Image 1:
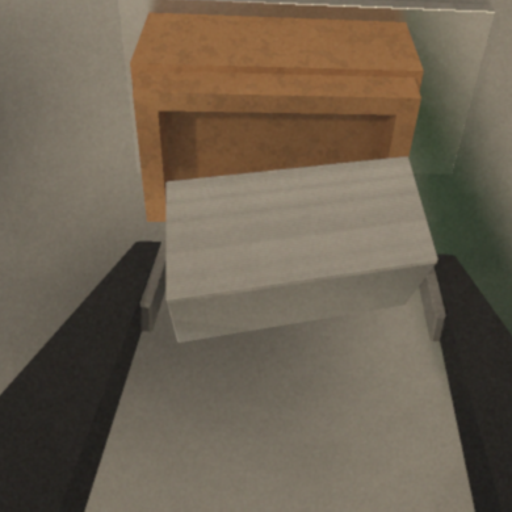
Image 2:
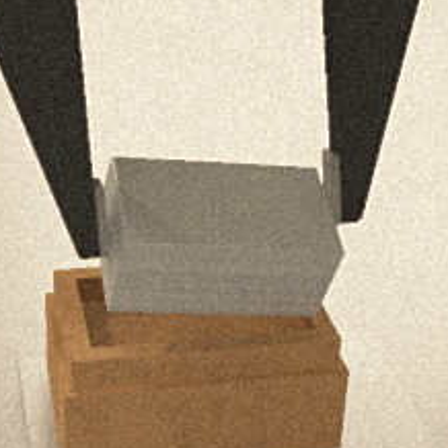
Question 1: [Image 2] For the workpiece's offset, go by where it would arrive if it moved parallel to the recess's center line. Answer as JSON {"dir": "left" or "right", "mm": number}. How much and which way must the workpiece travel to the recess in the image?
{"dir": "left", "mm": 2.5}
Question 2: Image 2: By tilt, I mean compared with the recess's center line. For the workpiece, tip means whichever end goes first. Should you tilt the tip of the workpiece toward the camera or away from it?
toward
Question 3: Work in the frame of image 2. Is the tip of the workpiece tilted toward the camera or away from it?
away
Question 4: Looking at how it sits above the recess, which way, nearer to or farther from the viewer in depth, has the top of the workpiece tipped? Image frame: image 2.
Toward the viewer
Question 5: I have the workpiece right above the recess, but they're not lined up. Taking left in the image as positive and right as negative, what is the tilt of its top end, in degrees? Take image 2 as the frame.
-11°
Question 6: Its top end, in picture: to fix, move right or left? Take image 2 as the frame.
left
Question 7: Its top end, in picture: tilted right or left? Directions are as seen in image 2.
right
